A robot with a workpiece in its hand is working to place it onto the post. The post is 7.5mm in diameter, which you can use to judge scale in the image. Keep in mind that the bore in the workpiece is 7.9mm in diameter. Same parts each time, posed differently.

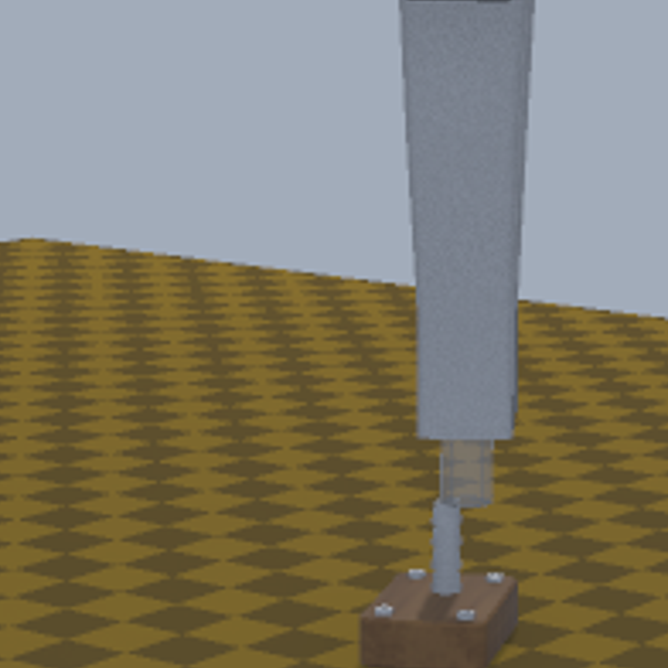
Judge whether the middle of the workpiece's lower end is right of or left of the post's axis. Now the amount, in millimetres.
4.7 mm right
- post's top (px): (446, 501)
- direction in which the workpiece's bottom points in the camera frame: [-0.02, 0.99, 0.14]

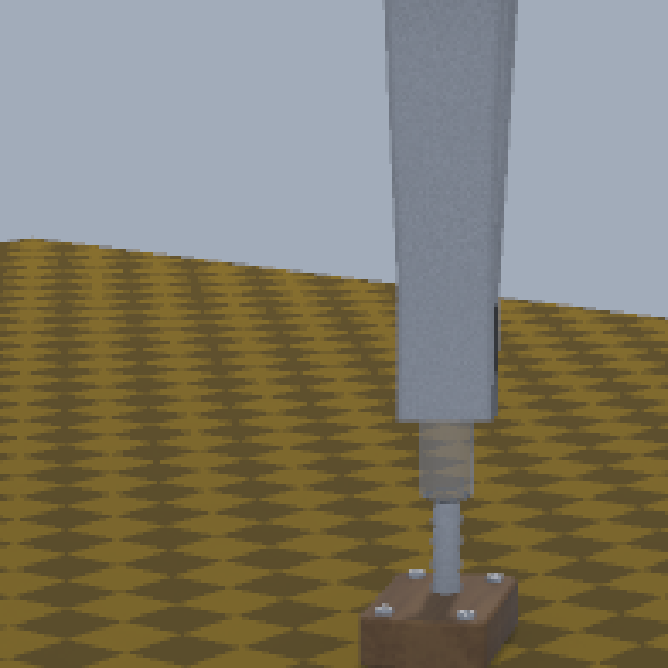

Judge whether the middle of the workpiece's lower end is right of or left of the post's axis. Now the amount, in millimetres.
0.0 mm
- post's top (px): (446, 501)
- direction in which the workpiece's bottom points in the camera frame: [-0.02, 0.99, 0.14]

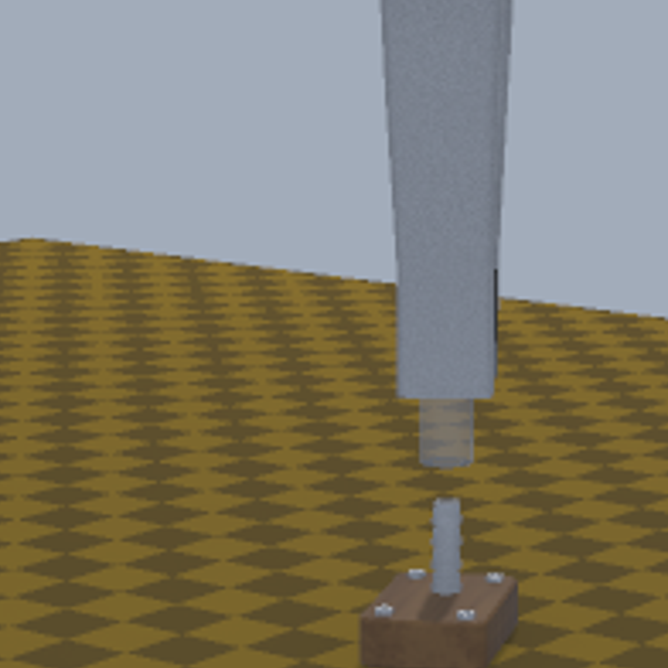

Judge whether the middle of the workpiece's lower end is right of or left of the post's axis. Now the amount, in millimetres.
0.0 mm
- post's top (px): (446, 501)
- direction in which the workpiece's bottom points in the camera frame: [-0.02, 0.99, 0.14]

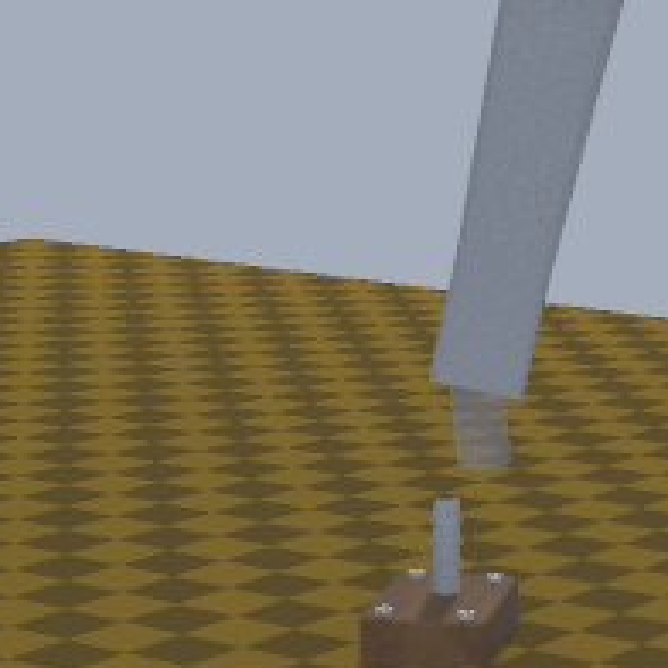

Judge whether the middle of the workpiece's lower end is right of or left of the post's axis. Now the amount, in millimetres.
9.0 mm right
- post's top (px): (446, 501)
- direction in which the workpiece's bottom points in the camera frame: [0.07, 0.95, 0.30]

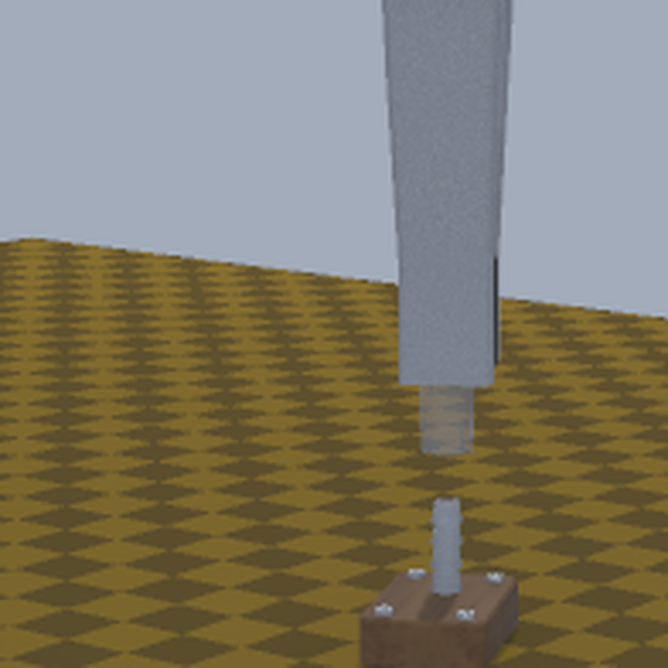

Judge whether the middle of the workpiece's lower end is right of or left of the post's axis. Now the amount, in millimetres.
0.2 mm left
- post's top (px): (446, 501)
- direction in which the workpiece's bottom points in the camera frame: [-0.03, 1.00, 0.07]

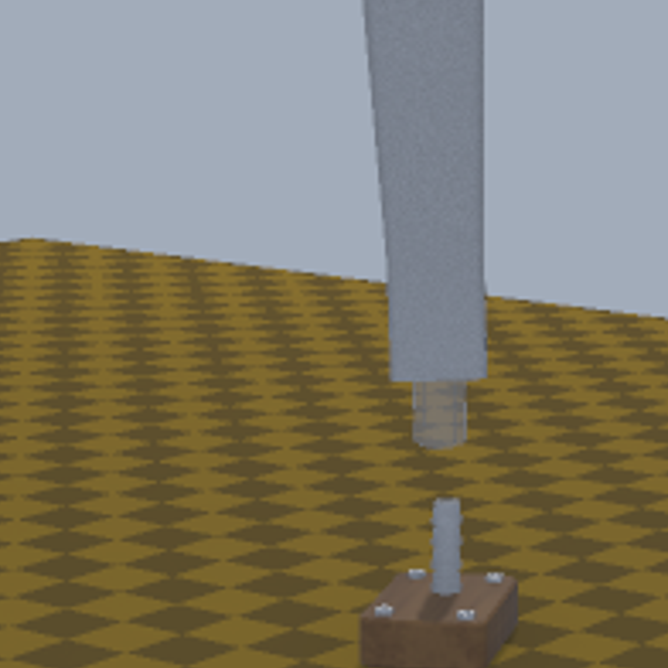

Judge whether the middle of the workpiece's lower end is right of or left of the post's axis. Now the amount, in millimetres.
1.7 mm left
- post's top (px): (446, 501)
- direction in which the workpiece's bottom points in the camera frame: [-0.02, 0.95, 0.31]

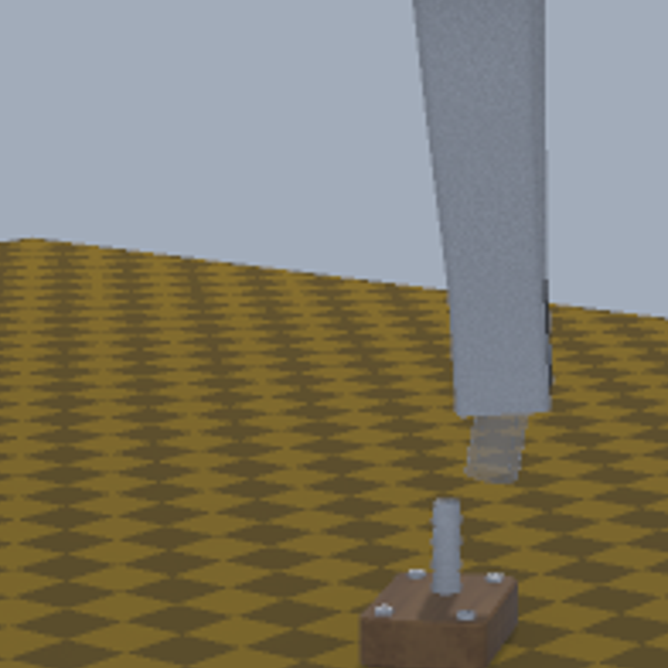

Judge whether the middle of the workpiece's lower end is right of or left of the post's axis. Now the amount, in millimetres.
10.6 mm right
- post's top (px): (446, 501)
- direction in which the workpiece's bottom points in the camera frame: [-0.13, 0.93, -0.35]

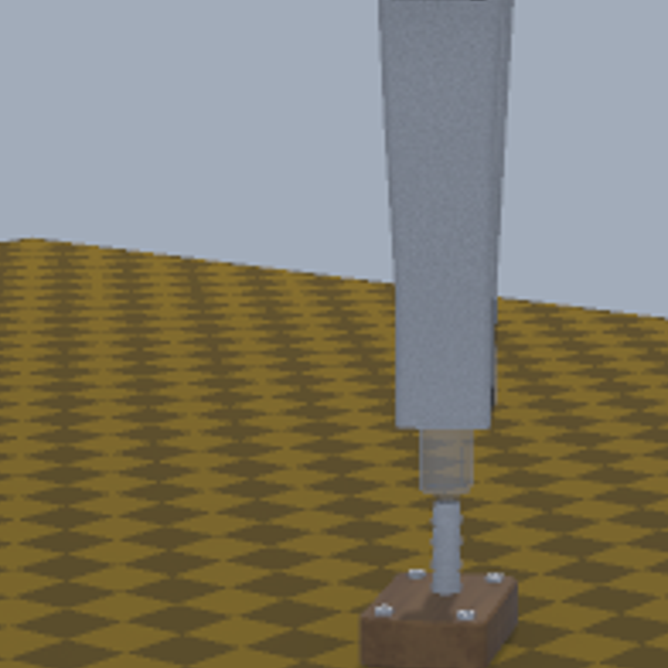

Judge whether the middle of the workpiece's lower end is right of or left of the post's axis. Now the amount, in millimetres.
0.4 mm left
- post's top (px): (446, 501)
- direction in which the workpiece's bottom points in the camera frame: [-0.03, 0.99, 0.16]
